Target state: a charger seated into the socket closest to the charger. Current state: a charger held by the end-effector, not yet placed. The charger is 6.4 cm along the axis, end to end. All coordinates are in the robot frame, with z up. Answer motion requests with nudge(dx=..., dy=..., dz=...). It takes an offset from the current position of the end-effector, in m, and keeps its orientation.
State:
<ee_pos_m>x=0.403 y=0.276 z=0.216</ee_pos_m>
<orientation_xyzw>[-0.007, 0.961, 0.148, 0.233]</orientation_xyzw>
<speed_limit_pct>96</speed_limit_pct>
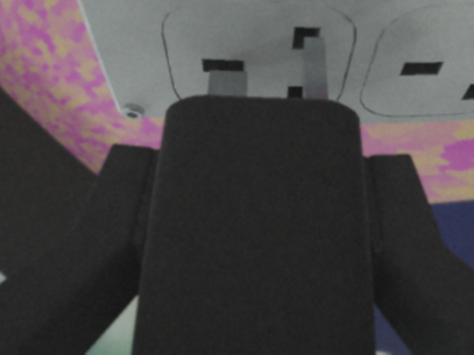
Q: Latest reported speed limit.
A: 96%

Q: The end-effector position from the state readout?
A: x=0.403 y=0.276 z=0.216
